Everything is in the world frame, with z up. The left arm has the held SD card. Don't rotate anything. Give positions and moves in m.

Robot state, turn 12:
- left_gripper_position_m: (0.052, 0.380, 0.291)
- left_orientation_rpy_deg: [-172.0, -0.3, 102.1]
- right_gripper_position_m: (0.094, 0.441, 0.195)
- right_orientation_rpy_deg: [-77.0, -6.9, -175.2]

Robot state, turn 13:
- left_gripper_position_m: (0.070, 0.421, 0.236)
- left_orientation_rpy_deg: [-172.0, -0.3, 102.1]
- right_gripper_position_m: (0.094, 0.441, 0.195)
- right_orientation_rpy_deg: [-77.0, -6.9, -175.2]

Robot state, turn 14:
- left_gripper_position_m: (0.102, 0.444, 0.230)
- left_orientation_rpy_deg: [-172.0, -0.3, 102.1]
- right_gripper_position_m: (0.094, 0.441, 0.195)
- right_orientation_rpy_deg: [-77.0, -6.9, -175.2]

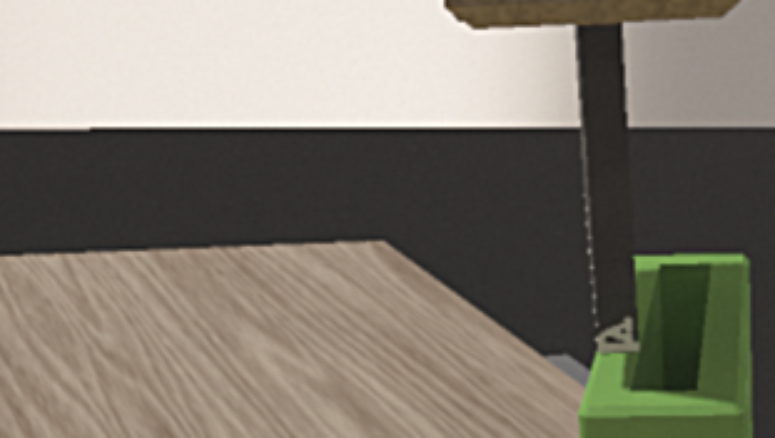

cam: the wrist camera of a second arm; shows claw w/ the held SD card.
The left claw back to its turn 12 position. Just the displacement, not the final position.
(-0.050, -0.064, 0.061)

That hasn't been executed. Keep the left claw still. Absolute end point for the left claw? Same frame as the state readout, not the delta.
(0.102, 0.444, 0.230)
